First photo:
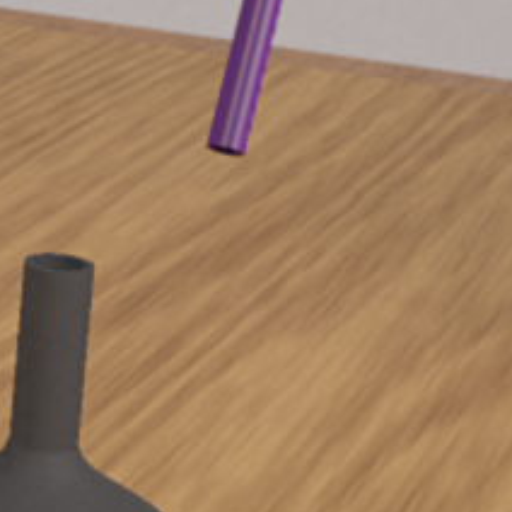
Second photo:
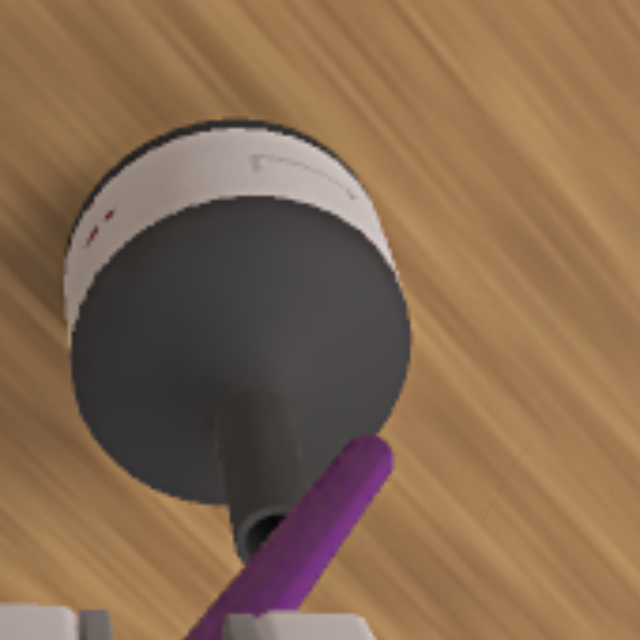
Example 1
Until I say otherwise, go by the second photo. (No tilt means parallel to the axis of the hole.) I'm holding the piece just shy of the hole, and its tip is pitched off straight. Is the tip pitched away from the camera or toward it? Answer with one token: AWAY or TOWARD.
AWAY
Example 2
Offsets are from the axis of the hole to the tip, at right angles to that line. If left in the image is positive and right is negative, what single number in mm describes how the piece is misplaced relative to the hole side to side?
-13.6 mm
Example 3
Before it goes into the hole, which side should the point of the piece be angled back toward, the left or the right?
It should be angled back toward the left.
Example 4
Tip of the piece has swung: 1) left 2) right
2
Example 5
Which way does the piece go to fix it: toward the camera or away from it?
Away from the camera, 22.3 mm.
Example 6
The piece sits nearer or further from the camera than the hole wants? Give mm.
Nearer, 22.3 mm.
